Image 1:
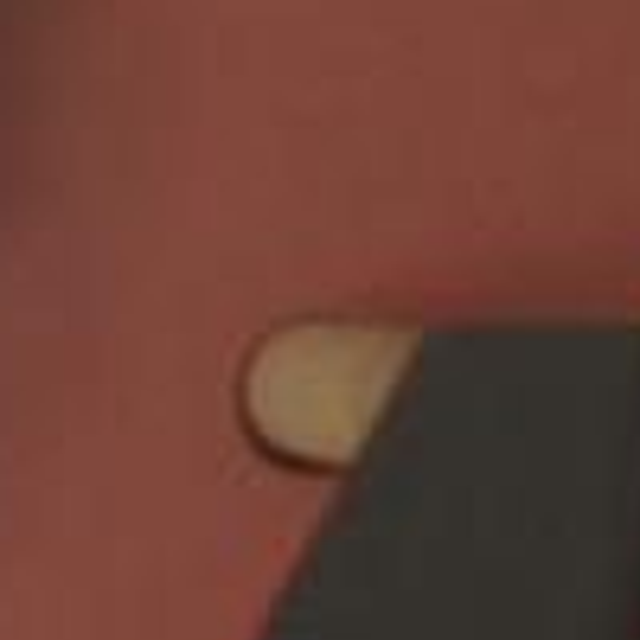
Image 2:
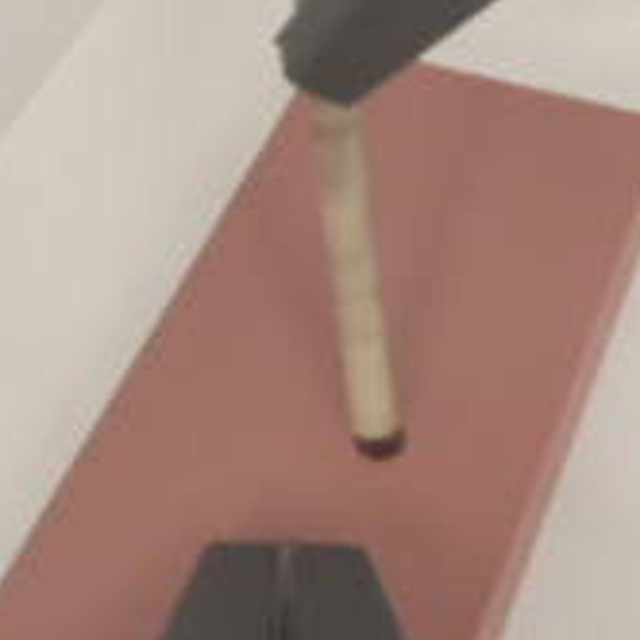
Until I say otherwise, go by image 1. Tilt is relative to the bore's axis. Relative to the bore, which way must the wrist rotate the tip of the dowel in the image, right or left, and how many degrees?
Right, 24 degrees

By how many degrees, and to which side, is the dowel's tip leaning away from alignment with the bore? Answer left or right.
24 degrees, left
